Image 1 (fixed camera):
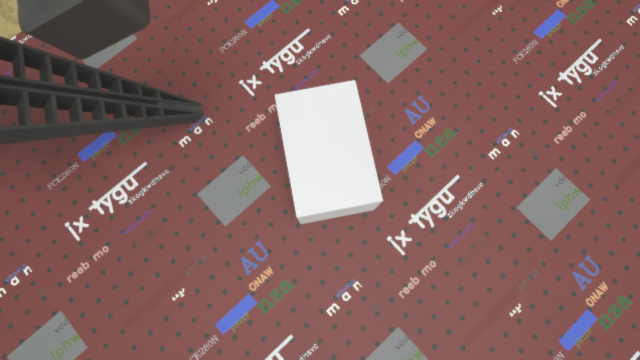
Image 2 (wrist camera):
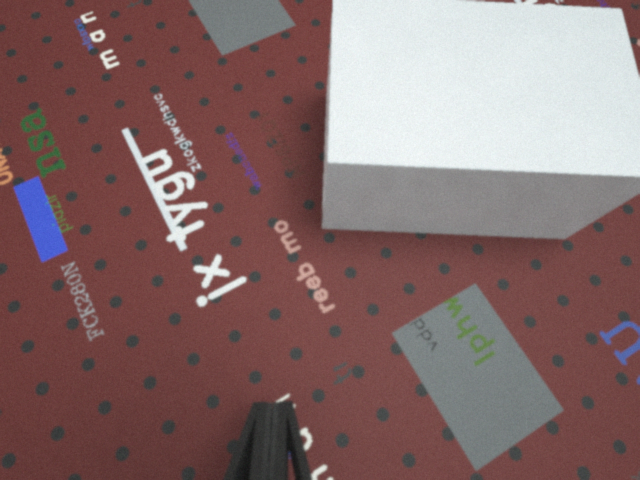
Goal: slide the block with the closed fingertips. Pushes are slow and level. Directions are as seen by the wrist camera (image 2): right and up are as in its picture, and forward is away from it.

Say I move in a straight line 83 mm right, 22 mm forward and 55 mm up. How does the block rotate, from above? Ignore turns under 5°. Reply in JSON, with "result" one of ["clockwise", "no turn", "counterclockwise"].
{"result": "counterclockwise"}
